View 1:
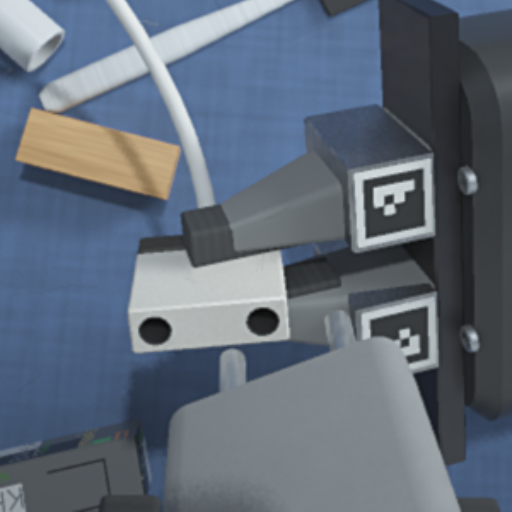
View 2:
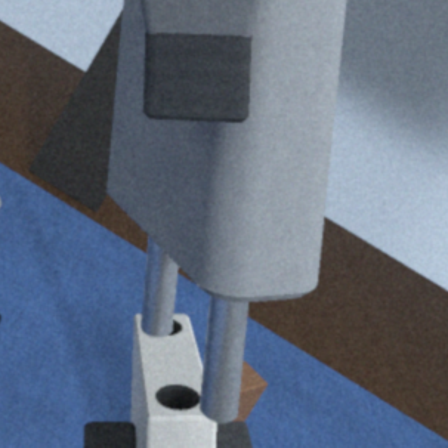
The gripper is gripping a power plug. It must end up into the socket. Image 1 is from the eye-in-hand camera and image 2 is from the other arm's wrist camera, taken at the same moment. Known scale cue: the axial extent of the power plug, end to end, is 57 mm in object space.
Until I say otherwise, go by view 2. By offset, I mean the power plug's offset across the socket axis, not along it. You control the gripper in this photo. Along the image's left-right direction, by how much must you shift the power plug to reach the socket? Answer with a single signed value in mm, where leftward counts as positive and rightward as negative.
+1.9 mm
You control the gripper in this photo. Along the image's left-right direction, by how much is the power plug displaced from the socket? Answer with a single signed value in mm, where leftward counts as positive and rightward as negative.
-1.9 mm
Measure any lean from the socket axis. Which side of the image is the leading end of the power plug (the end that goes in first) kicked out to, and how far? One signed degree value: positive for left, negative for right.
3.6°
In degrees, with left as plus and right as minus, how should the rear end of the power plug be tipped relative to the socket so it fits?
+3.6°
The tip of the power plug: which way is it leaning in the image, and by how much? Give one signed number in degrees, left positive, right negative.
3.6°
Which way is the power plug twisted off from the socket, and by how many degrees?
Counterclockwise, 16.9°
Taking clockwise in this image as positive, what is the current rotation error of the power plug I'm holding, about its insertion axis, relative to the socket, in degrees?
-16.9°
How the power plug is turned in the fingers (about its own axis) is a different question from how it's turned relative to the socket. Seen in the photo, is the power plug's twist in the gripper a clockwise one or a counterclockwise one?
It's a counterclockwise twist.
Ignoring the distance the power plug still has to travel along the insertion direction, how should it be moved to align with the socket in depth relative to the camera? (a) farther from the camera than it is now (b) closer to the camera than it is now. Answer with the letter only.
a
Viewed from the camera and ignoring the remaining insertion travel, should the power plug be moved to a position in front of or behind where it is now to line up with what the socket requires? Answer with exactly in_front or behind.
behind
